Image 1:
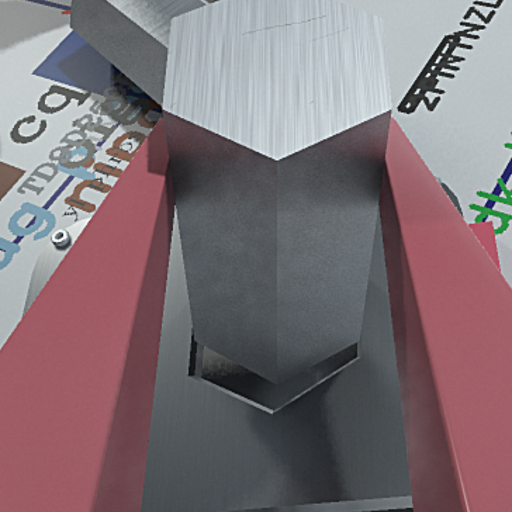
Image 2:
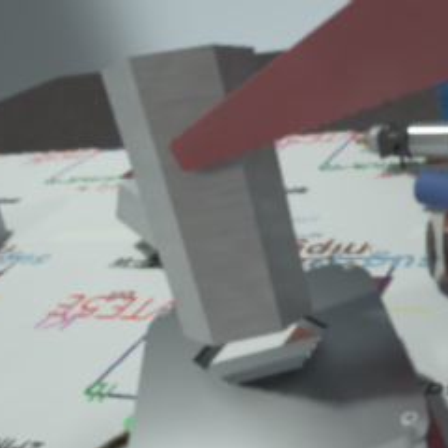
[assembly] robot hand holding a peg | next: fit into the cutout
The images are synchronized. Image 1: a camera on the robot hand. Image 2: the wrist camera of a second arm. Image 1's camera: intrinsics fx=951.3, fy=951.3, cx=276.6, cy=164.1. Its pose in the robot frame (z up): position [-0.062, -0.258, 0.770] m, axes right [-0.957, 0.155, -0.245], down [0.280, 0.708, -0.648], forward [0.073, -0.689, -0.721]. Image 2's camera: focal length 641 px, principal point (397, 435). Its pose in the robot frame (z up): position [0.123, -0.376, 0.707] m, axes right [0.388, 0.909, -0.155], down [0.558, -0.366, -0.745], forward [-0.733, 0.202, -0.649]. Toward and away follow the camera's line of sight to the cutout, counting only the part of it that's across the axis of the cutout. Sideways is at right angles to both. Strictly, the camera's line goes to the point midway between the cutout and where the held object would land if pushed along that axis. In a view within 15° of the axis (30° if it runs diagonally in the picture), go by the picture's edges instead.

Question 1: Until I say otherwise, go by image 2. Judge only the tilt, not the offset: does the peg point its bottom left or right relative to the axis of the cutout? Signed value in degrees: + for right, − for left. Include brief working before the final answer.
Bottom at (249, 324)
50 mm back along its center line: (196, 127)
If it were straight, that would be at (182, 136)
The difference has a component of 16.6 px right
At about 4.29 px/mm, that's 16.6 / 4.29 = 3.9 mm
Its back end leans asin(3.9 / 50) = 4° that way, so its bottom points left
Answer: -4

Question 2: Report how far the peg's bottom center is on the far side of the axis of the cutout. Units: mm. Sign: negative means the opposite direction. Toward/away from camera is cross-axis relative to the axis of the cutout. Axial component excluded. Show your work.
Image 2: bottom at (249, 324), cutout at (260, 343)
Image 1: bottom at (277, 299), cutout at (274, 321)
Let g be the gap along the axis, d the offset away from image 2's camera, and s the offset to the right in image 2
s ≈ -1.1 mm
In image 2 it looks 5.9 mm out along the axis: 0.87 g + 0.49 d = 5.9
In image 1 it looks 2.3 mm across the axis (right is positive): 0.96 d - 0.27 s = 2.3
Solving: g = 5.6 mm, d = 2.1 mm
Answer: +2.1

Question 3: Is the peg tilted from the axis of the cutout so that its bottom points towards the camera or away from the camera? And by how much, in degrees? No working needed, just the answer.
towards, 14°

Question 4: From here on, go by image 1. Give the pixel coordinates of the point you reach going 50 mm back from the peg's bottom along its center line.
(277, 130)

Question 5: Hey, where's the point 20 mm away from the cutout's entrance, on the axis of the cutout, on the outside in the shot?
(247, 263)

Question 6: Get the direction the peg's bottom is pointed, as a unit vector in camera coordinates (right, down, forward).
[0.00, 0.63, 0.78]

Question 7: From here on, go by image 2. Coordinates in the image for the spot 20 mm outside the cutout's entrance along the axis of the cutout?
(238, 279)

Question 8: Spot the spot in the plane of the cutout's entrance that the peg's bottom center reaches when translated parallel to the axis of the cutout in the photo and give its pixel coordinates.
(255, 340)

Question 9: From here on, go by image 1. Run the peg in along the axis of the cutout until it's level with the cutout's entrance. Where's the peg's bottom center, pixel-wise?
(284, 314)

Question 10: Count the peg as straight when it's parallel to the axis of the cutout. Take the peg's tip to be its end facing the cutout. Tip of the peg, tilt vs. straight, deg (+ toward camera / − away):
-8°

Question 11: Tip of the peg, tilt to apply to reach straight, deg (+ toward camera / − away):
8°

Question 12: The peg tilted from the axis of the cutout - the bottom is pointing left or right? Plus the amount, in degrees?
left, 12°

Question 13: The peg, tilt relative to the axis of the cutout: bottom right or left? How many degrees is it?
left, 12°
